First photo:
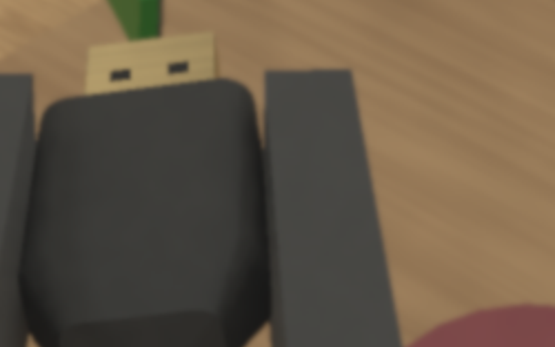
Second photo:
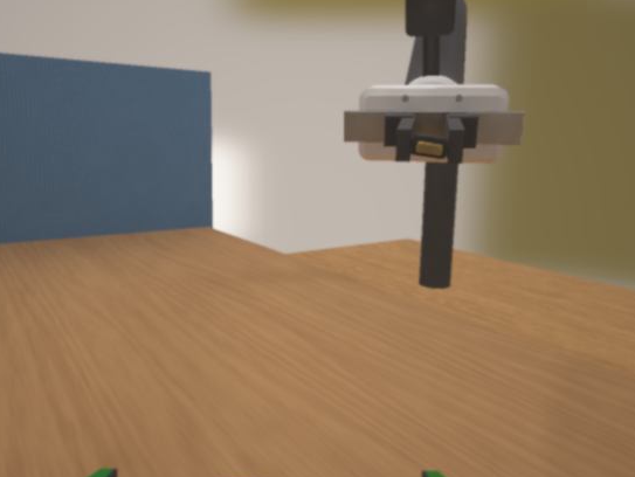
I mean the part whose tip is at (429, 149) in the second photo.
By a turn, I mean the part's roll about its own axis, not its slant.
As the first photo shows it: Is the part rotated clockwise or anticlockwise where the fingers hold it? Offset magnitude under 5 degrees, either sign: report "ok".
Anticlockwise
